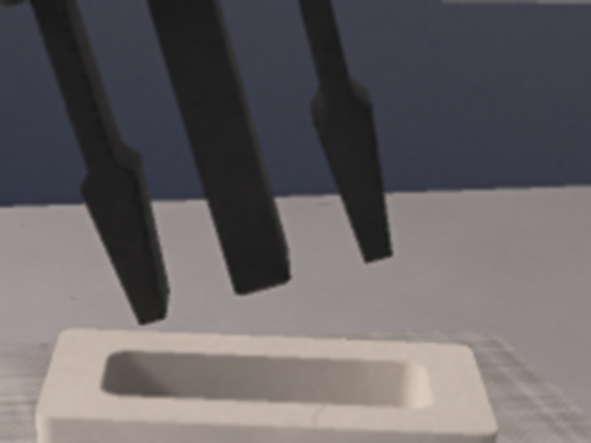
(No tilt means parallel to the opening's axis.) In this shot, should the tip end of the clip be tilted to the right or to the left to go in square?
It should be tilted to the left.

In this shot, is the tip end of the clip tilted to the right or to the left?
It's tilted to the right.

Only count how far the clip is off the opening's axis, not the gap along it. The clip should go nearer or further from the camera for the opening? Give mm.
Nearer, 12.9 mm.

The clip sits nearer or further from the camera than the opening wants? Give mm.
Further, 12.9 mm.

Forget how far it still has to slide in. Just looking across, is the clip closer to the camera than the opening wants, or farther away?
farther away

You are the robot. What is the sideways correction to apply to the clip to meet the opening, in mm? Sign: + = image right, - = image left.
+0.6 mm
